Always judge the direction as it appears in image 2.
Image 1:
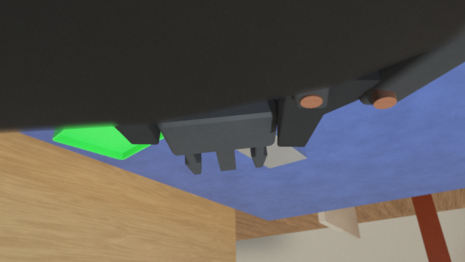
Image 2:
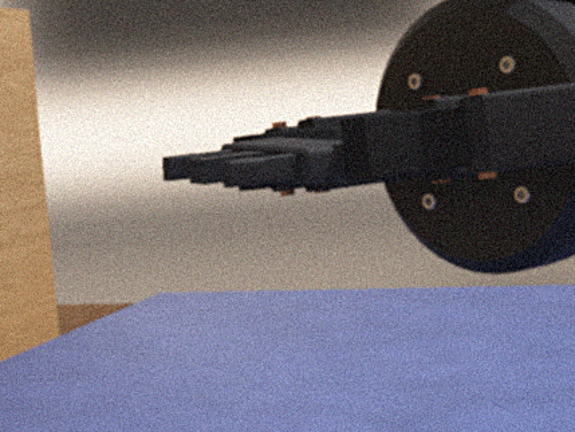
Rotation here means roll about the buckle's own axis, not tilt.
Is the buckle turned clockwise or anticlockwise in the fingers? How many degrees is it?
clockwise, 8°

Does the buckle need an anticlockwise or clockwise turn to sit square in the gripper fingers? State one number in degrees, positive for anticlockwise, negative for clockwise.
8
